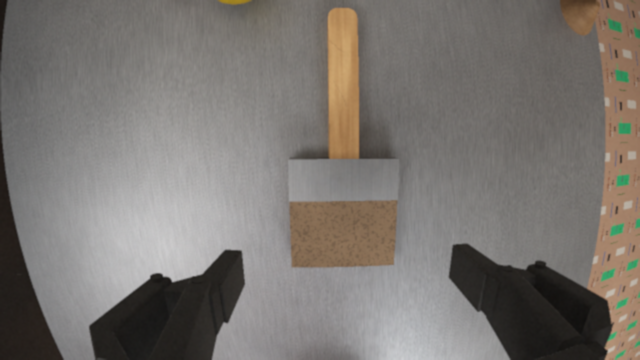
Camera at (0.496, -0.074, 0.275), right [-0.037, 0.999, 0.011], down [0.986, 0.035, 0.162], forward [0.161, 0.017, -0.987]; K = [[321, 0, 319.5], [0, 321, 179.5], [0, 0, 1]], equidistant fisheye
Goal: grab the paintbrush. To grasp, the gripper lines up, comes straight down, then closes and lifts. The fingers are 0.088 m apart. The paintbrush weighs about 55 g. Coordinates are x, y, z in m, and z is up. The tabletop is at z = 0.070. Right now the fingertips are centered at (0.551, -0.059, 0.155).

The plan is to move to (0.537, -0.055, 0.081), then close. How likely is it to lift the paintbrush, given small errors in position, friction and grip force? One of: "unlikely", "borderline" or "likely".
borderline
